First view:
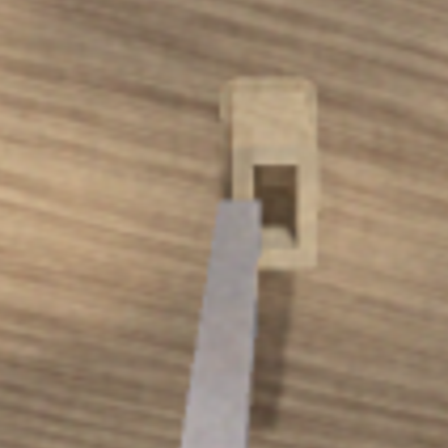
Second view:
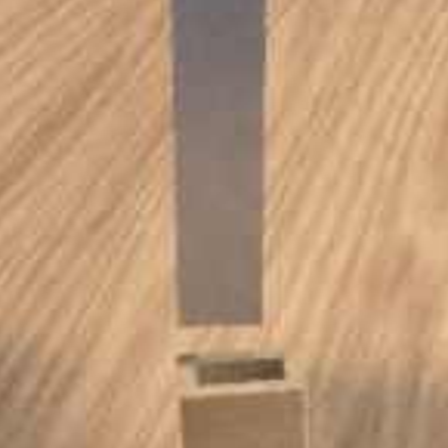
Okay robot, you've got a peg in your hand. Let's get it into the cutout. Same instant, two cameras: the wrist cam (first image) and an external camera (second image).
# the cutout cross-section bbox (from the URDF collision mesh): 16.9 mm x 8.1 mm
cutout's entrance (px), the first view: (275, 208)
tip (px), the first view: (238, 243)
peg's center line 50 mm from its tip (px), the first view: (225, 372)
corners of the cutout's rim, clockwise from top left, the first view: (252, 165), (297, 164), (297, 249), (254, 250)
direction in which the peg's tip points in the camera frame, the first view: [0.03, -0.56, 0.83]
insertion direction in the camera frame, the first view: [-0.02, -0.60, 0.80]
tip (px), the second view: (220, 317)
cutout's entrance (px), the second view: (240, 371)
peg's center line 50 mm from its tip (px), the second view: (218, 66)
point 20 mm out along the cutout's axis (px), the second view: (236, 280)
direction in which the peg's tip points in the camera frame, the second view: [-0.04, 0.88, 0.47]
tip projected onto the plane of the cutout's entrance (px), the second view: (222, 353)
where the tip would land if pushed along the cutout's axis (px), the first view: (238, 225)
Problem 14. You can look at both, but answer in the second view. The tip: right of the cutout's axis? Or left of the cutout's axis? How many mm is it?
left, 3.4 mm
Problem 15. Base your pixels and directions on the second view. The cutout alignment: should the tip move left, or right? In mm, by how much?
right, 3.4 mm
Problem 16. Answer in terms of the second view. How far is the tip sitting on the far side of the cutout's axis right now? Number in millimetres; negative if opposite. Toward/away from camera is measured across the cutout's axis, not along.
6.7
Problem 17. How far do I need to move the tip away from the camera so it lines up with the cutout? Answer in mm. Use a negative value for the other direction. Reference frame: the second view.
-6.7
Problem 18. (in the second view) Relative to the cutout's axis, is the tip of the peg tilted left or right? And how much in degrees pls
left, 2.6°
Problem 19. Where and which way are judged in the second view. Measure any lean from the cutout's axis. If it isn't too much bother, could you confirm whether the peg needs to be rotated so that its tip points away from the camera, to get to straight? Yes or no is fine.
Yes
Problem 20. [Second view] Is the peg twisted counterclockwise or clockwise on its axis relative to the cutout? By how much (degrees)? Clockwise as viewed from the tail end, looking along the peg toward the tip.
clockwise, 2.8°
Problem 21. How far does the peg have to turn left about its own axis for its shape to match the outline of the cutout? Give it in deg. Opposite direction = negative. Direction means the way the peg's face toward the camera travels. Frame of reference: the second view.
-2.8
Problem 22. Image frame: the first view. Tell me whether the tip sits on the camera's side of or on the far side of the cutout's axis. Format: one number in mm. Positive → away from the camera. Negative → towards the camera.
2.9
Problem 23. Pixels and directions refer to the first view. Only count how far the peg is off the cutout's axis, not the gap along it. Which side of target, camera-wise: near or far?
Far.
